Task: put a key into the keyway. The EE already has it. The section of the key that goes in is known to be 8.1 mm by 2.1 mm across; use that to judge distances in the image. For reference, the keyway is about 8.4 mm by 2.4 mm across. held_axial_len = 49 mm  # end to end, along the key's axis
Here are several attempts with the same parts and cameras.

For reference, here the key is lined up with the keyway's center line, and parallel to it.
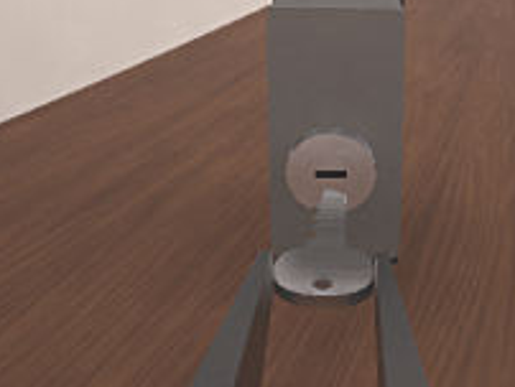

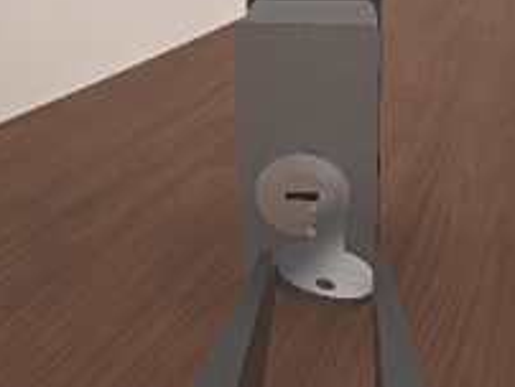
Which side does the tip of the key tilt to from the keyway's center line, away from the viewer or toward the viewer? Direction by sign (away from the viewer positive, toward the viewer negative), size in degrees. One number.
0
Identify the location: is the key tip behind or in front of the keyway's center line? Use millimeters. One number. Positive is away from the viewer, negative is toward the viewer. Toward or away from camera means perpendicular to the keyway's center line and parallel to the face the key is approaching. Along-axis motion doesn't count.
-2.6
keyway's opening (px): (302, 196)
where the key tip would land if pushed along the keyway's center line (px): (326, 189)
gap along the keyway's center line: 2.7 mm

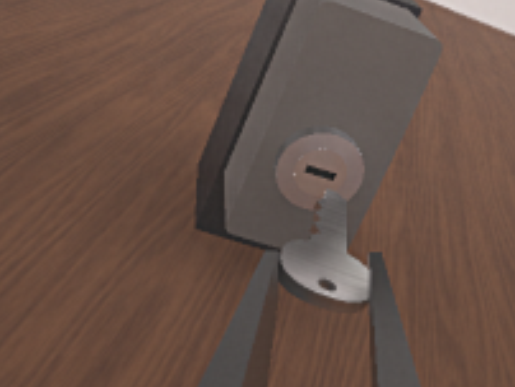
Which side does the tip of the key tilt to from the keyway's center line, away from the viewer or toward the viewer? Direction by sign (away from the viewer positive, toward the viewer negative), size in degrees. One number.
6
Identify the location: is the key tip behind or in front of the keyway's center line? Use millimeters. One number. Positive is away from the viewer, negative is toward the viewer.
-1.1
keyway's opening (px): (320, 172)
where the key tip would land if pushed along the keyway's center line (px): (322, 168)
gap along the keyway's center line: 14.3 mm

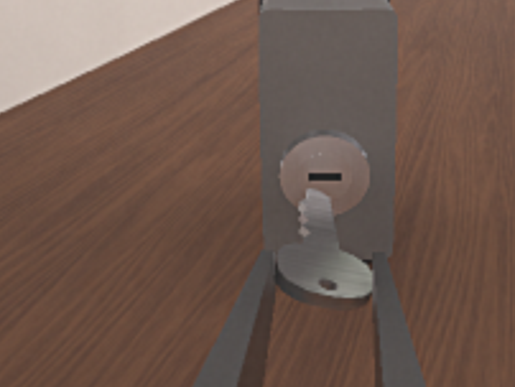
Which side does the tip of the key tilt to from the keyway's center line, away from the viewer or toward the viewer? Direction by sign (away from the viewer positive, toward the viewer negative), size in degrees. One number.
0
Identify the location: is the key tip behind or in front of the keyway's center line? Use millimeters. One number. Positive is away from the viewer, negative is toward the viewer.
-0.7
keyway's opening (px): (325, 177)
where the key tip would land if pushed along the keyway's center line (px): (310, 175)
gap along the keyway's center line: 10.7 mm
